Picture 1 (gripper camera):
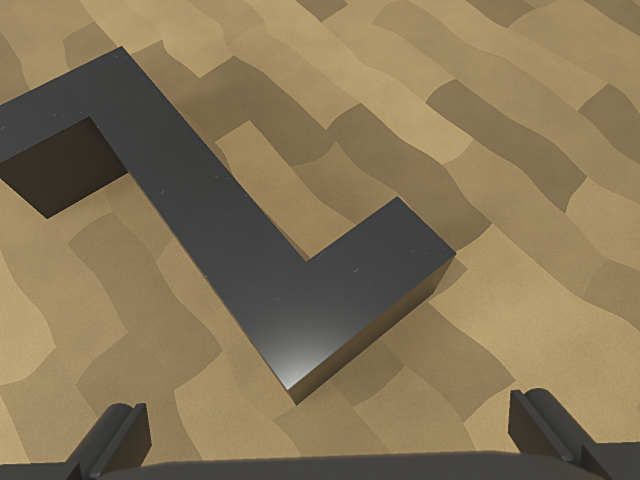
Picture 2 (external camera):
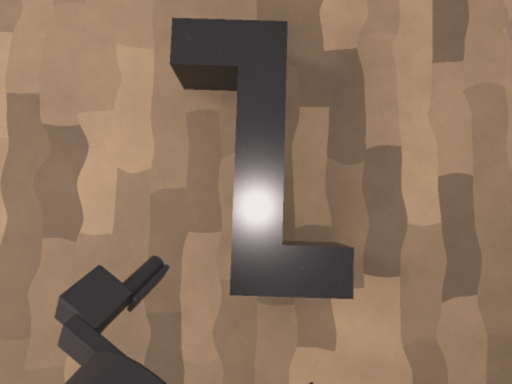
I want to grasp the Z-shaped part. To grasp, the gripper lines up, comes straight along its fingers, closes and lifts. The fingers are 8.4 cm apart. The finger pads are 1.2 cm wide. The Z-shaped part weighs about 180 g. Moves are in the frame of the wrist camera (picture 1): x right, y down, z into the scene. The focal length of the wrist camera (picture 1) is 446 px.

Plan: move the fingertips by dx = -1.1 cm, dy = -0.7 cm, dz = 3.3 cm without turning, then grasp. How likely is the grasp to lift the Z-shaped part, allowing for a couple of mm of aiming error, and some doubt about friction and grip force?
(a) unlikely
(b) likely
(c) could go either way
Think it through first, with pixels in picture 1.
Open fingertips: (154, 355) and (425, 345)
Their height above the table: 1.9 cm
Way in: clear.
The fingers overlap it by 2.1 cm from their tips.
They meet a corner or a slope.
That's too steep for friction to hold.
Answer: a

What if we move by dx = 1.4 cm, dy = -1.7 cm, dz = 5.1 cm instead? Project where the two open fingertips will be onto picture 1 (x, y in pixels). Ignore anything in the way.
(244, 314) and (486, 305)

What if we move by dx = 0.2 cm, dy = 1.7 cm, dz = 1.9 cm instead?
(182, 457) and (487, 446)
